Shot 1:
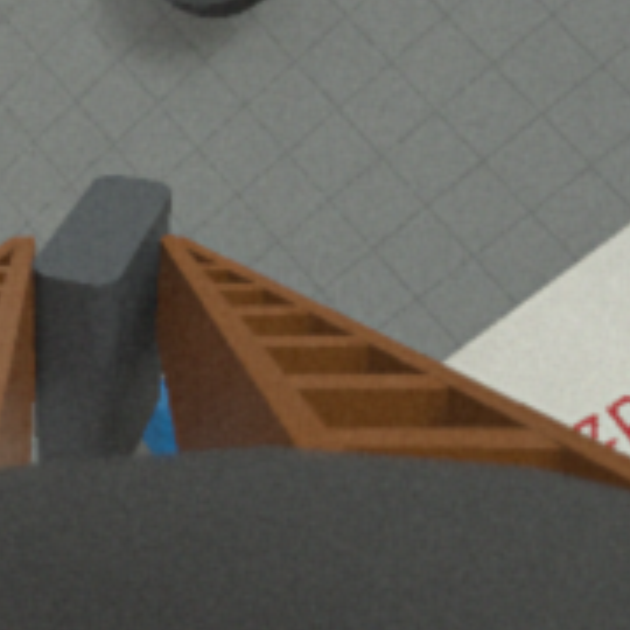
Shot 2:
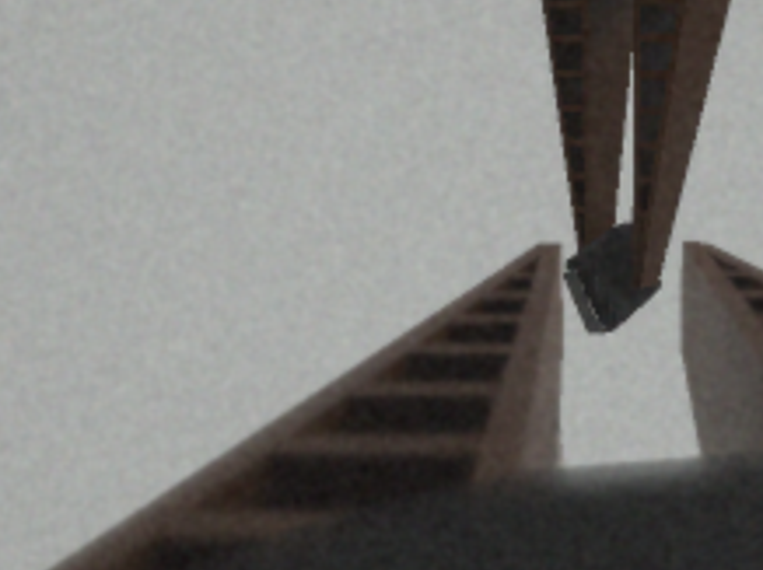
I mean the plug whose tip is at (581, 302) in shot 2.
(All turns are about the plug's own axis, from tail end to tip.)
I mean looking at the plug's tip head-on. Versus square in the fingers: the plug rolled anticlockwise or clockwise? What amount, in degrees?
20° anticlockwise
